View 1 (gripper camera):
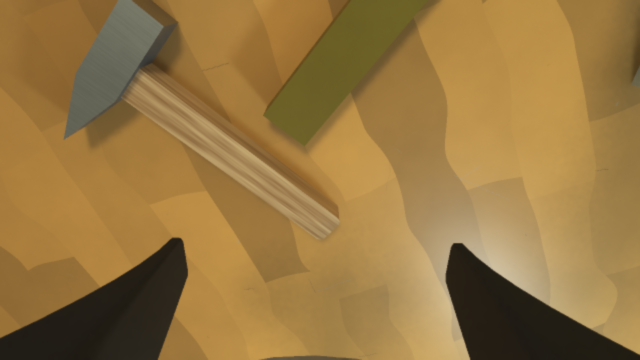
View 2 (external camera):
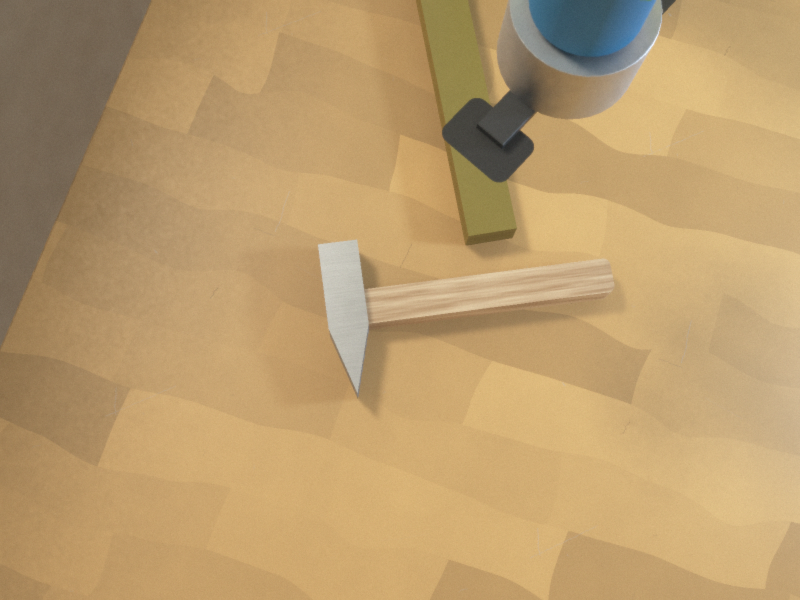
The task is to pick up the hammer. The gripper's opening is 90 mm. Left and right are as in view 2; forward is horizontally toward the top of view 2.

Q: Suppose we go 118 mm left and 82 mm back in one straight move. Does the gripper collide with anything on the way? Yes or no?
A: No
